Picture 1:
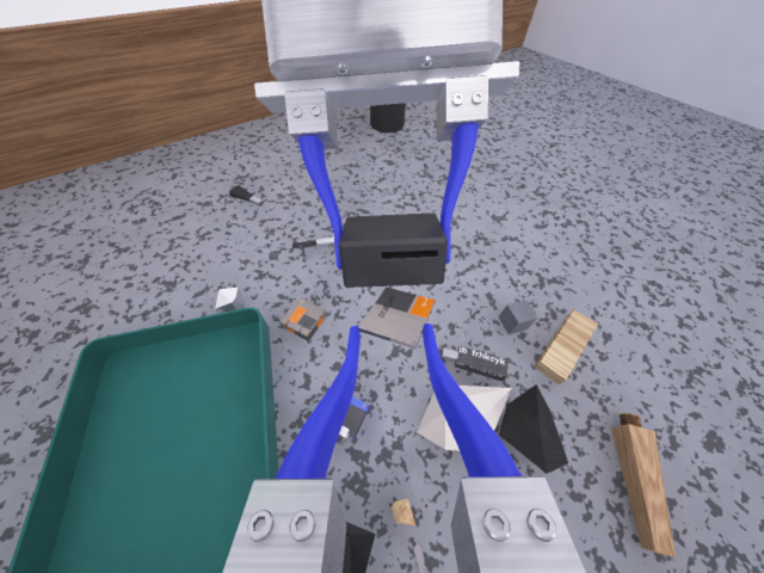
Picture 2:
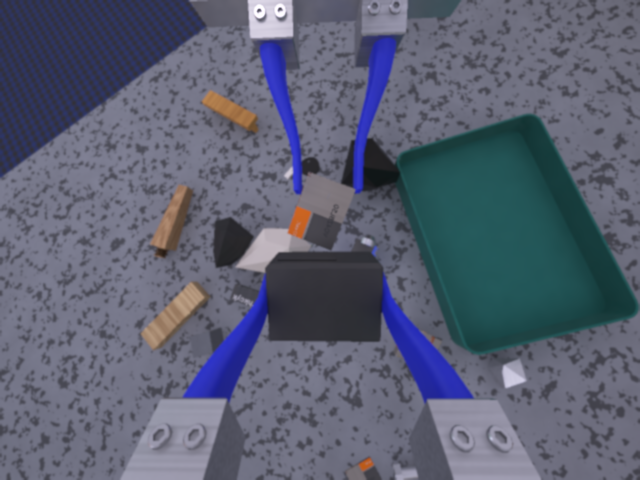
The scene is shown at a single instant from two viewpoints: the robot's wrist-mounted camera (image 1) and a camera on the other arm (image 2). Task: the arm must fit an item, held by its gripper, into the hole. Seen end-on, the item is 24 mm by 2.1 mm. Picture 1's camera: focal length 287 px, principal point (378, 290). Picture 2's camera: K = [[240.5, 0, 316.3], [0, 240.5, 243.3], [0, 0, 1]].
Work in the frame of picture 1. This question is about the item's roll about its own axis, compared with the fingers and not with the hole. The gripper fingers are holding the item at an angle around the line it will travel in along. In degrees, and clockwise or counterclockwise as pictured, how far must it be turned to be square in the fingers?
6 degrees, counterclockwise
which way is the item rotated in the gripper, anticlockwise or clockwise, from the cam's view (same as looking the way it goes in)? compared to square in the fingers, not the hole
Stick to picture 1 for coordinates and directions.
clockwise
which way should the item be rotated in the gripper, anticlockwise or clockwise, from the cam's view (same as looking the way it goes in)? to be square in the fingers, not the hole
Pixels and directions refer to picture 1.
anticlockwise
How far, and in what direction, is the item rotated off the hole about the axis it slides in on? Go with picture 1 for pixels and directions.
6 degrees clockwise
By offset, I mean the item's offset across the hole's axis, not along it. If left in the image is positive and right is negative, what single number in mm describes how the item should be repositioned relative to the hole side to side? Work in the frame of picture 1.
-2.6 mm
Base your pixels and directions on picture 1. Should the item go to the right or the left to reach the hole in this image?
The right
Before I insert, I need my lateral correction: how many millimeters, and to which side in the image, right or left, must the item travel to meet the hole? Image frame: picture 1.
2.6 mm, right
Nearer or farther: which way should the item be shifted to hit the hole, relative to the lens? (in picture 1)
Nearer
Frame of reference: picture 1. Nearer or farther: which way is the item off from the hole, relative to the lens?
Farther
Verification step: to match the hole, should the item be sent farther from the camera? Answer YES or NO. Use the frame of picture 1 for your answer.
NO
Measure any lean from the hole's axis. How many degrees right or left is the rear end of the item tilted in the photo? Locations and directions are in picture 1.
21° left.
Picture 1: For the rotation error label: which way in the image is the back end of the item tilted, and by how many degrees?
Left, 21°
